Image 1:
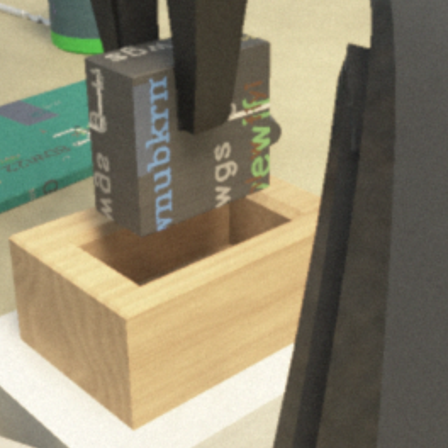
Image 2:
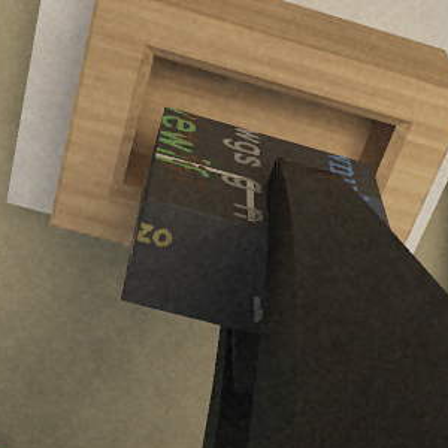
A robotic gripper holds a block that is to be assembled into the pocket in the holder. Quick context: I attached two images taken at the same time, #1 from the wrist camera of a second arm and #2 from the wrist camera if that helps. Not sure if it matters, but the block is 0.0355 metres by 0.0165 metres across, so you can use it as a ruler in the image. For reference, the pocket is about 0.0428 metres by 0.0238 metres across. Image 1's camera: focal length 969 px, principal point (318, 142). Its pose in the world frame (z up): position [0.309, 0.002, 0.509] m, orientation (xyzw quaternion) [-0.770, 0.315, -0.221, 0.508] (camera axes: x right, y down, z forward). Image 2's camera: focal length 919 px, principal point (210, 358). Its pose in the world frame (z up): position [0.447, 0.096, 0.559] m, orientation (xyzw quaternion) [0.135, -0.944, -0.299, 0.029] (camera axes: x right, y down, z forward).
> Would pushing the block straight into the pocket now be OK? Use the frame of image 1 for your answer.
Yes. It's lined up and straight, so guide it straight in.

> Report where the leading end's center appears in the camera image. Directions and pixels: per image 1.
(185, 199)

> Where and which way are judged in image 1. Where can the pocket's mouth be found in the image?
(189, 225)

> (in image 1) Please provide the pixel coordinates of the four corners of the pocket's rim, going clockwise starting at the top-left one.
(76, 238), (228, 181), (295, 214), (141, 280)

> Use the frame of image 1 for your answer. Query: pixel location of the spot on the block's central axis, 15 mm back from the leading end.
(183, 136)

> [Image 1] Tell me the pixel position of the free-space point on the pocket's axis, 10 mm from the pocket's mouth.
(188, 185)

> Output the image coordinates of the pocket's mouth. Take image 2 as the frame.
(256, 159)

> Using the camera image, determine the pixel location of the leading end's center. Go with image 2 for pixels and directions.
(254, 179)

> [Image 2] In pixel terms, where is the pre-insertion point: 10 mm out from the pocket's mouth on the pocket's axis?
(257, 183)

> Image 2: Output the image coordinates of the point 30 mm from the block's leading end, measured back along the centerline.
(257, 267)

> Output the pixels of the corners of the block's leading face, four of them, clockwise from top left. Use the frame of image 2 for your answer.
(165, 105), (371, 163), (336, 248), (141, 195)

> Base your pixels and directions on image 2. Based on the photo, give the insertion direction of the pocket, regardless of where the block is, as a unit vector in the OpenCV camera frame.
[0.03, -0.57, 0.82]

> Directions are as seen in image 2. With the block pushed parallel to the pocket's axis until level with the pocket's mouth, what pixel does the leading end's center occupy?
(254, 165)

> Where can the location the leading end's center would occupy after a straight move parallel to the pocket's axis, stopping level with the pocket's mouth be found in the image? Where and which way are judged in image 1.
(186, 224)

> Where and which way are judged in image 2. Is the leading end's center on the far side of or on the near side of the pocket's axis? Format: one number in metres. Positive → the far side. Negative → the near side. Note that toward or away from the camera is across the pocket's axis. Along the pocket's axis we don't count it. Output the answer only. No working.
0.001

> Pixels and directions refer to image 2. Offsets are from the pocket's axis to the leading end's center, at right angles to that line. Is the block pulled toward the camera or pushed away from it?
pushed

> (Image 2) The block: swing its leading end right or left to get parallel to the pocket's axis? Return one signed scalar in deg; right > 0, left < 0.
0
